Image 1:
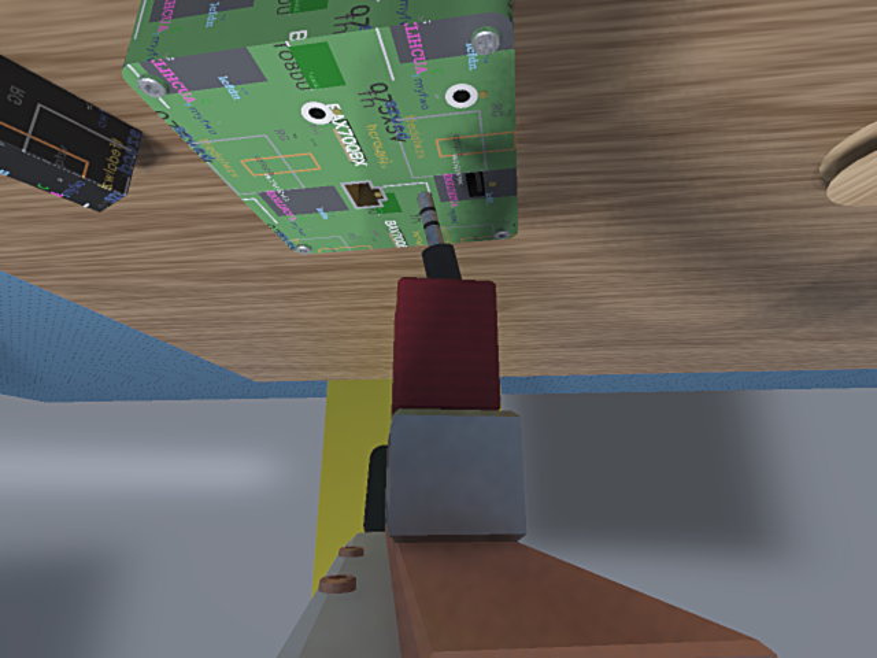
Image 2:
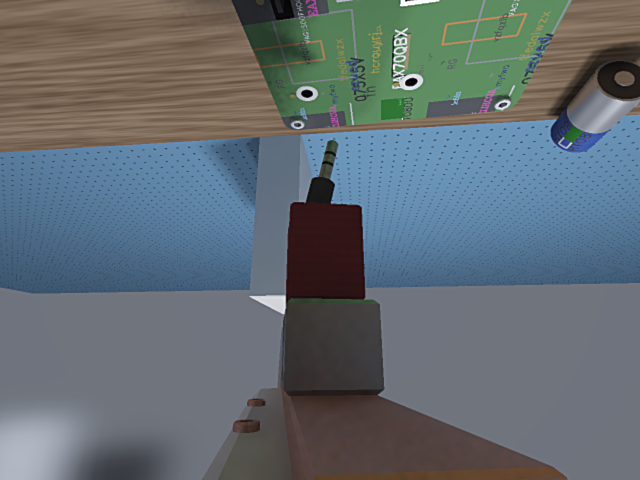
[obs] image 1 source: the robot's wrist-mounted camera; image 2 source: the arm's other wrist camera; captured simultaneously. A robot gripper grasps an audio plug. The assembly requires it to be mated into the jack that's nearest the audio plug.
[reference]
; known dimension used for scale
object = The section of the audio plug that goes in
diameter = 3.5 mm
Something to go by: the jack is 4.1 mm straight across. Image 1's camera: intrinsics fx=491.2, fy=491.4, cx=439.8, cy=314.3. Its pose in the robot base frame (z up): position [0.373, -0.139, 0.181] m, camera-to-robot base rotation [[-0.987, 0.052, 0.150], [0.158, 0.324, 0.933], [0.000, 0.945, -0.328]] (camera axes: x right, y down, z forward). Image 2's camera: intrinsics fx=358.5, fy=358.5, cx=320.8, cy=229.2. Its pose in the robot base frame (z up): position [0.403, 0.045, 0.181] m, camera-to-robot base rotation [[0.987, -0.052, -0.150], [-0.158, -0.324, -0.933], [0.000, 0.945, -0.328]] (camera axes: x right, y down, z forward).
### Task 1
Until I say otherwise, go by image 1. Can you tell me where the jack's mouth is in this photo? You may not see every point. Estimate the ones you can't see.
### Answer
[461, 96]
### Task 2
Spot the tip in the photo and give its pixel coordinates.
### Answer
[423, 194]
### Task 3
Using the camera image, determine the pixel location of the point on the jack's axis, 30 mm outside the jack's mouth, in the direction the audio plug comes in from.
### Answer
[463, 213]
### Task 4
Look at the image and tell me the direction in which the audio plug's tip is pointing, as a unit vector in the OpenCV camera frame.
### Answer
[-0.22, -0.93, 0.30]
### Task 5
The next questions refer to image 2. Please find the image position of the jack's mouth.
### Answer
[307, 93]
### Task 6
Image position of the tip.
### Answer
[333, 142]
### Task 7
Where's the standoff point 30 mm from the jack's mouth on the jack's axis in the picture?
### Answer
[305, 173]
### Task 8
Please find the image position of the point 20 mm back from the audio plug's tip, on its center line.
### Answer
[318, 201]
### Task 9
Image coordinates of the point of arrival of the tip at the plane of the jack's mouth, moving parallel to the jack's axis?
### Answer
[332, 82]
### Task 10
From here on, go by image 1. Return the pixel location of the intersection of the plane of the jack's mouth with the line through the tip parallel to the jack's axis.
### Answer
[424, 112]
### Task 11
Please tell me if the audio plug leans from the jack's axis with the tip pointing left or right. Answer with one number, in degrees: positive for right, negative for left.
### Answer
-13
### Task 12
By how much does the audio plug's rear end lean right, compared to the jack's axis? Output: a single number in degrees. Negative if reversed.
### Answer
13
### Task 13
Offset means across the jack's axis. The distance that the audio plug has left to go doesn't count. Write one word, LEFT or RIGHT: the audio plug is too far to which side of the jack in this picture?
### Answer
LEFT
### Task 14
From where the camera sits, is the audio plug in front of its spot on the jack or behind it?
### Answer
behind
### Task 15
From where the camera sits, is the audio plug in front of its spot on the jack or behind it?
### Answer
behind
